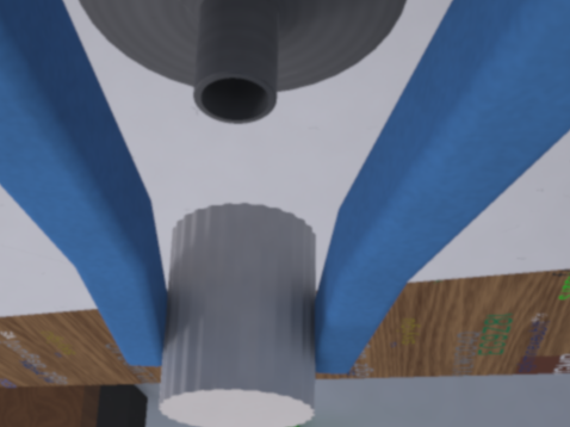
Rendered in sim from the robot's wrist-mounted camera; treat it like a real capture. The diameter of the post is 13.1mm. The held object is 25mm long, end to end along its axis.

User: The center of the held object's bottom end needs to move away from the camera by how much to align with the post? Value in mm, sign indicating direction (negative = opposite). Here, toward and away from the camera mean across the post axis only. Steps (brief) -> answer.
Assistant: Leading end at x=244, y=239, post at x=235, y=99
Gap along the axis ≈ 27.1 mm
Pushed straight on, it lands at x=250, y=78
Its miss has a component of 22.5 px towards the camera
Scale that way ≈ 4.12 px/mm
Offset = 22.5 / 4.12 = 5.5 mm
=> +5.5
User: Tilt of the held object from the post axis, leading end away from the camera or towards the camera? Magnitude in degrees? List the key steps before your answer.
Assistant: If it were straight, the held object would be seen about 63° from end-on
It's seen about 63° from end-on
Its back end leans 63 - 63 = 0°
=> 0°
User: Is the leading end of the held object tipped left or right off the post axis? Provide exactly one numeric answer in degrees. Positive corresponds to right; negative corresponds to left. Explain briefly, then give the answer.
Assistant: Leading end at x=244, y=239
20 mm back along its center line: x=238, y=375
If it were straight, that would be at x=238, y=375
The difference has a component of 0.0 px right
At about 7.65 px/mm, that's 0.0 / 7.65 = 0.0 mm
Its back end leans asin(0.0 / 20) = 0° that way
=> 0
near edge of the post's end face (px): x=235, y=72
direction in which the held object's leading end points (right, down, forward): [0.03, -0.94, 0.35]
